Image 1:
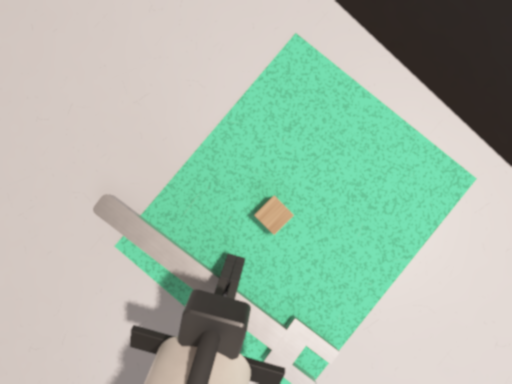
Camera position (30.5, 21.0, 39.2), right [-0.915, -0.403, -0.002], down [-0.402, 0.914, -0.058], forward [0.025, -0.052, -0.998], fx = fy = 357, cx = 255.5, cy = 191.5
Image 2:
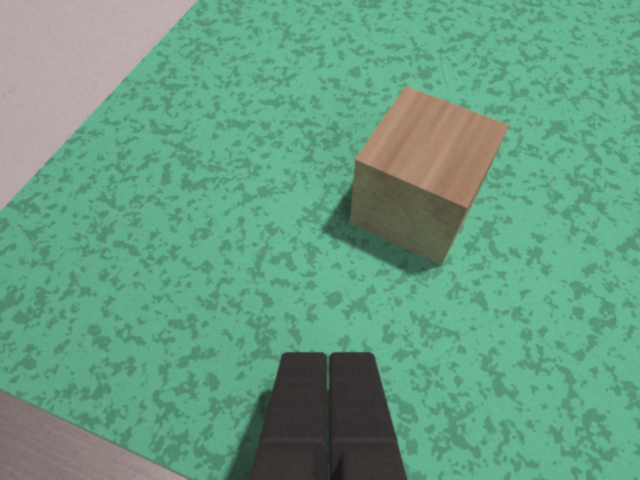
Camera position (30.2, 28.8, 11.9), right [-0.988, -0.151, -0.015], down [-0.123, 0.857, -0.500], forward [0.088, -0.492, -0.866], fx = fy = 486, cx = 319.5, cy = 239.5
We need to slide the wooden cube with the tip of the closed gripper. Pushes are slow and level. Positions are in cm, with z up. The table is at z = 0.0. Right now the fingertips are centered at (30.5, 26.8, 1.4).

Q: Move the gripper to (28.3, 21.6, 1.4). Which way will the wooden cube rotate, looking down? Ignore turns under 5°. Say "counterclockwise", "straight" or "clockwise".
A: counterclockwise

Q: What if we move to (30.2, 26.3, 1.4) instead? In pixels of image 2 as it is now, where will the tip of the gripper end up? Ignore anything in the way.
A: (344, 384)

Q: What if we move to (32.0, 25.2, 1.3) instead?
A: (274, 326)

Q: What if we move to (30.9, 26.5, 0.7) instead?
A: (313, 397)

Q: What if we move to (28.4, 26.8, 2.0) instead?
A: (435, 416)
